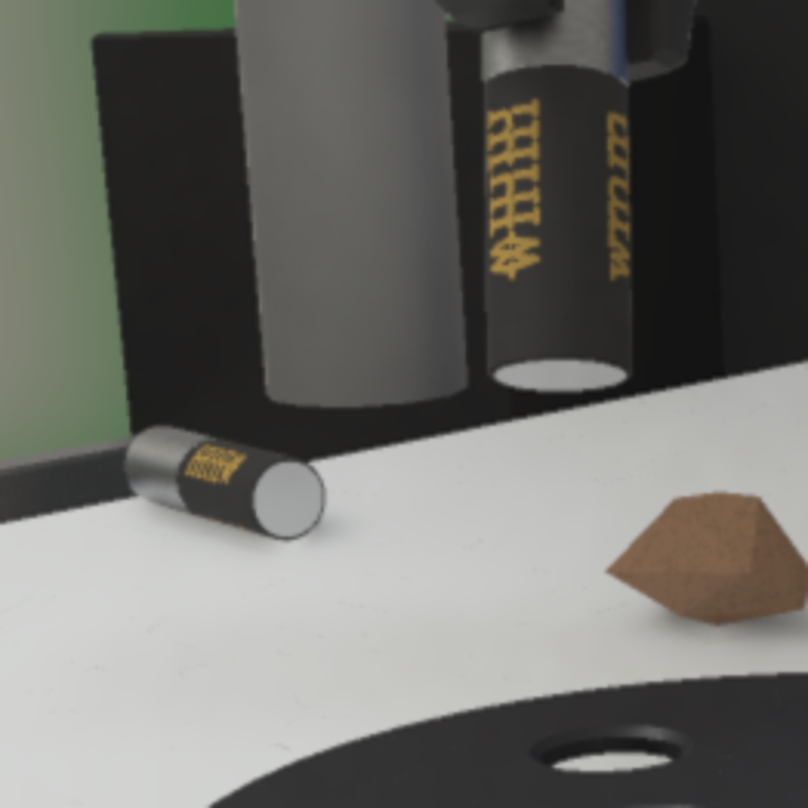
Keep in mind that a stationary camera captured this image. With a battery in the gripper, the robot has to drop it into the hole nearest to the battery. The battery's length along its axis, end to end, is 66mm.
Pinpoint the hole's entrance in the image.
(611, 747)

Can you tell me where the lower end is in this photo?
(560, 375)

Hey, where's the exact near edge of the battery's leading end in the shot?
(560, 359)

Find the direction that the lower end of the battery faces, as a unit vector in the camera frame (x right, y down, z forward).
[0.02, 1.00, -0.09]

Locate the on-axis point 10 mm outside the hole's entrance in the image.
(607, 672)

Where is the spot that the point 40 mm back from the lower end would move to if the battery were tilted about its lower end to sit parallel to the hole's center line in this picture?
(541, 48)

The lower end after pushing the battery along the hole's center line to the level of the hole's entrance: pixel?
(581, 741)

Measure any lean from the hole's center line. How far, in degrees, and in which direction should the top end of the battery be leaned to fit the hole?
2° to the left

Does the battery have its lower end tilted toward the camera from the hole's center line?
yes
